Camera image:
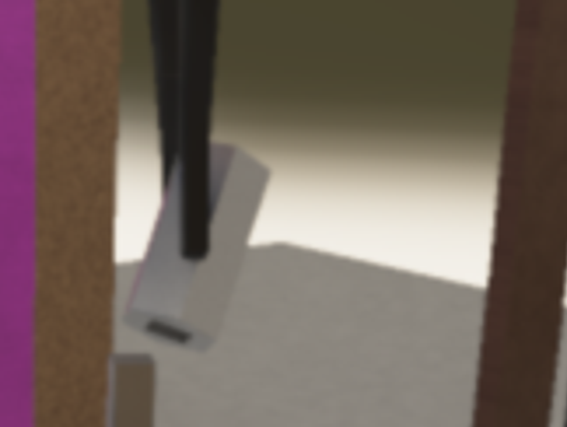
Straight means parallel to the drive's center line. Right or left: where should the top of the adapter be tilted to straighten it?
left
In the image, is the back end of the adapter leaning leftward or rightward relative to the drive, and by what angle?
Rightward, 16°
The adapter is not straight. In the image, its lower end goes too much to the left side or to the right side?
left
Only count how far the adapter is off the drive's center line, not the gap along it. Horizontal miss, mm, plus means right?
7.7 mm
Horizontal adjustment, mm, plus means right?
-7.7 mm
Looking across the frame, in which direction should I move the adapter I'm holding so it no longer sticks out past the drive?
To the left.
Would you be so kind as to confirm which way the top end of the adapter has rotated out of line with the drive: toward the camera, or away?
Away
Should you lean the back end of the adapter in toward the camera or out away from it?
toward
